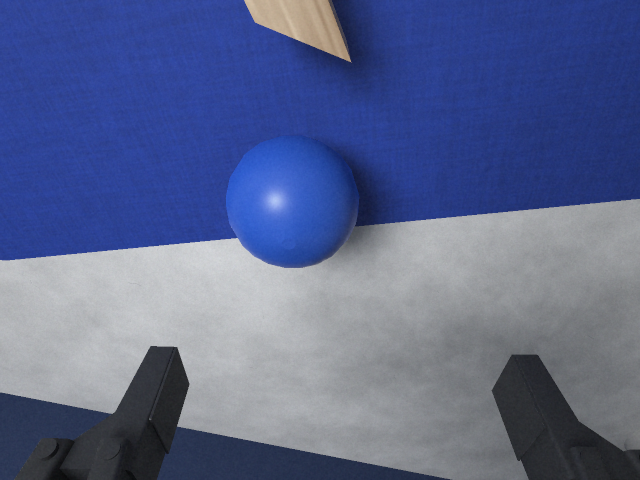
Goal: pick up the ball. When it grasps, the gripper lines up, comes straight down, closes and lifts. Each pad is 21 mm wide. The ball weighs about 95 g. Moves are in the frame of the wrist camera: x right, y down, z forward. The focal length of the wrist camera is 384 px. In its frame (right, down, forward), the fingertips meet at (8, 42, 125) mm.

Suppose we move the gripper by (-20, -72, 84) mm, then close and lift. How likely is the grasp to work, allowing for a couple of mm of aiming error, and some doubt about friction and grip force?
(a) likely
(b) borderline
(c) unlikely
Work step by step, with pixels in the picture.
Open fingertips: (201, 182) and (391, 187)
Their height above the table: 18 mm
Way in: clear.
The fingers overlap it by 49 mm from their tips.
Width at the pads: 66 mm
Once gripped, the pads press on it head-on.
Weight: about 95 g
Center of mass: (293, 202), 2 mm horizontally from the middle of where it's gripped
The pads can hold that.
Answer: a
